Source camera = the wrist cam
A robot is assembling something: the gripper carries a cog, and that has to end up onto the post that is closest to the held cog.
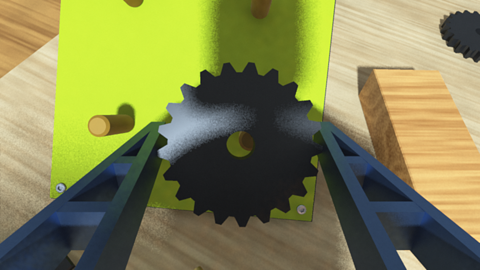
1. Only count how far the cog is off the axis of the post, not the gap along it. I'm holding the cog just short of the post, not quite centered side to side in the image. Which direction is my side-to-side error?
Leftward.

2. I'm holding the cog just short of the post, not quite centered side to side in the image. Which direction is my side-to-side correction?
Rightward.
